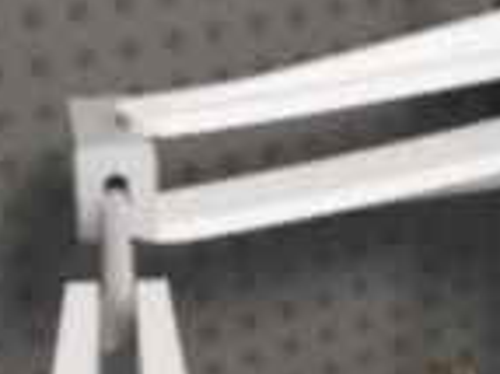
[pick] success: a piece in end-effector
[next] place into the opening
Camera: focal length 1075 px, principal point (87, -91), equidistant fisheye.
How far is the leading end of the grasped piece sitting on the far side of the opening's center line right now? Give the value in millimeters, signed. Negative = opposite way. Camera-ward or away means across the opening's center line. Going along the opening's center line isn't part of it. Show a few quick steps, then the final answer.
Tip at (115, 209), opening at (117, 193)
Gap along the axis ≈ 0.4 mm
Pushed straight in, it lands at (114, 209)
Its miss has a component of 14.2 px away from the camera
Scale that way ≈ 5.04 px/mm
Offset = 14.2 / 5.04 = 2.8 mm
=> 2.8

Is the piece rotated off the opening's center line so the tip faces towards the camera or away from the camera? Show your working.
If it were straight, the piece would be seen about 18° from end-on
It's seen about 16° from end-on
Its back end leans 18 - 16 = 2° towards the camera, so its tip points away from the camera
=> away

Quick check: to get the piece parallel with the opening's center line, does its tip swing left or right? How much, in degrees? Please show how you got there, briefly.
Tip at (115, 209)
50 mm back along its center line: (117, 305)
If it were straight, that would be at (143, 314)
The difference has a component of 22.7 px left
At about 7.06 px/mm, that's 22.7 / 7.06 = 3.2 mm
Its back end leans asin(3.2 / 50) = 4° that way, so its tip points right
=> 4° left
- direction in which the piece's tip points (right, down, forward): [0.02, 0.00, 1.00]
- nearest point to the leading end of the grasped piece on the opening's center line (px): (117, 194)
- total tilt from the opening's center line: 5°
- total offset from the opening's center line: 3.1 mm
